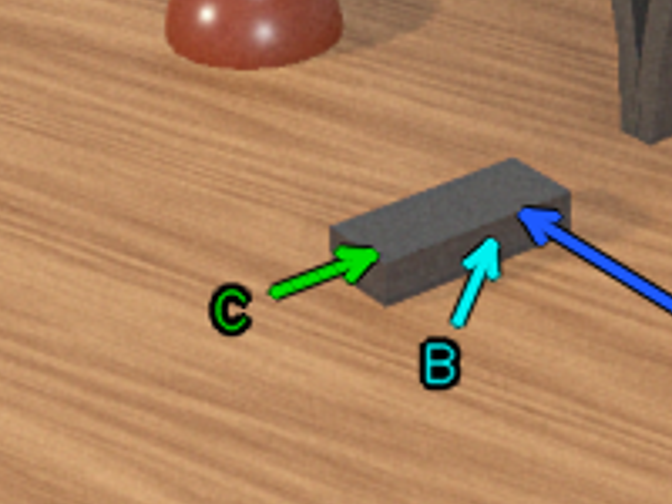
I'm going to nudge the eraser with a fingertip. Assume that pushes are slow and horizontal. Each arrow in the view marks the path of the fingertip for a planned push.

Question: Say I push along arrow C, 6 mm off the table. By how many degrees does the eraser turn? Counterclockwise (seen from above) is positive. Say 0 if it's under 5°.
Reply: 0
